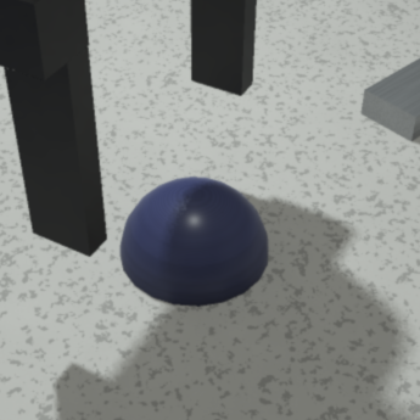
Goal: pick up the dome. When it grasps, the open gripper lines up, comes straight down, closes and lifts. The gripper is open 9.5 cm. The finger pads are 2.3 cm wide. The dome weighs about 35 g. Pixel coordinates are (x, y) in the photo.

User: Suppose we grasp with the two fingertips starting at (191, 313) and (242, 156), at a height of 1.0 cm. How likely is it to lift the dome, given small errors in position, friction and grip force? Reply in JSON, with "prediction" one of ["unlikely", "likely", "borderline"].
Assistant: {"prediction": "borderline"}
